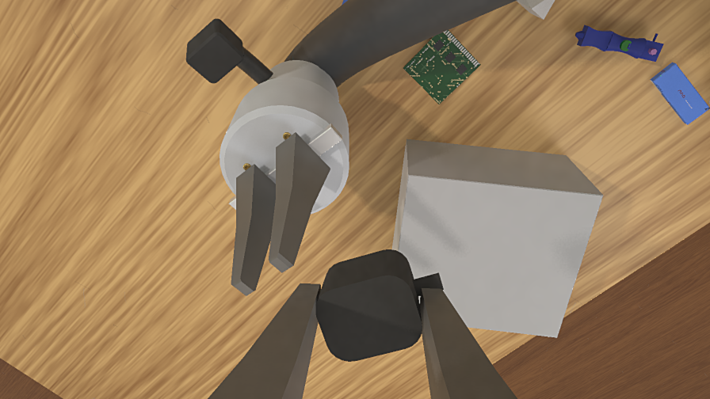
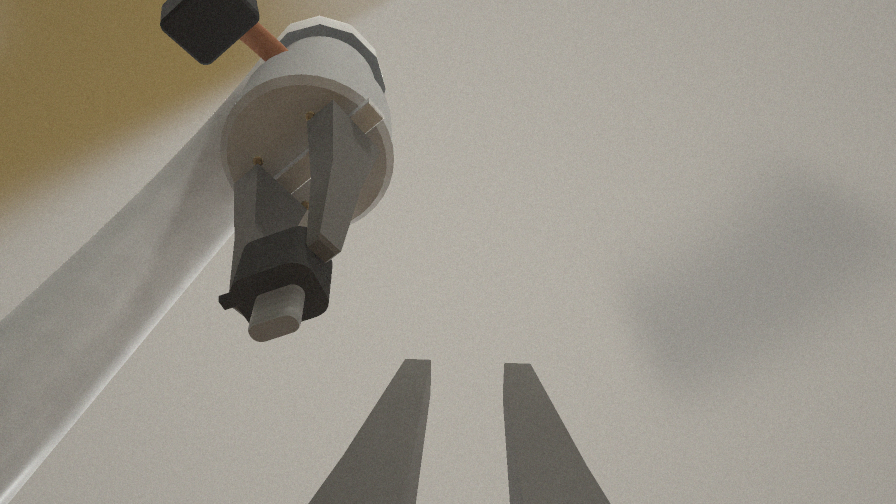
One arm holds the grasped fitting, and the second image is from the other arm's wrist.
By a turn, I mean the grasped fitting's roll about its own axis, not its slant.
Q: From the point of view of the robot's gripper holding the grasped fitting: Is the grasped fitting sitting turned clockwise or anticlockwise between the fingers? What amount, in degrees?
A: 19 degrees anticlockwise
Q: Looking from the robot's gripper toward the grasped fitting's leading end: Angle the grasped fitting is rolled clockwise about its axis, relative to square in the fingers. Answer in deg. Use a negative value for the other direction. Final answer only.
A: -19
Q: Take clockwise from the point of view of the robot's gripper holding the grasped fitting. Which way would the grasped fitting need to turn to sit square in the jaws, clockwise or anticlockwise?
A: clockwise
